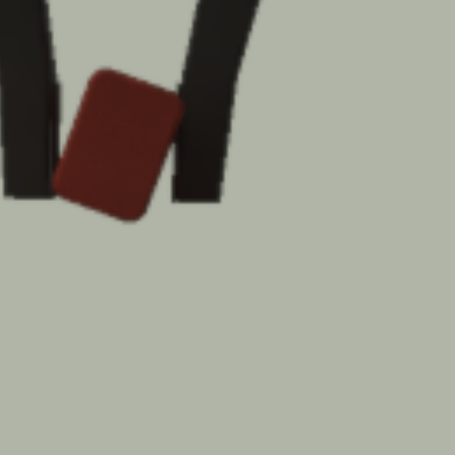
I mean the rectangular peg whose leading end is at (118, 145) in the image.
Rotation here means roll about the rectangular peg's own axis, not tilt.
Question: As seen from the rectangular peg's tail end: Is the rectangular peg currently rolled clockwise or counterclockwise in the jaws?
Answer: counterclockwise

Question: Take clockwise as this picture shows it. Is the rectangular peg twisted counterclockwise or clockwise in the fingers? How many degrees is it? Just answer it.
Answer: clockwise, 18°

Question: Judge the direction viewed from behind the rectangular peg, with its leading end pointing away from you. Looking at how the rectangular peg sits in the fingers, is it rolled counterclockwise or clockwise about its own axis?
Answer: counterclockwise
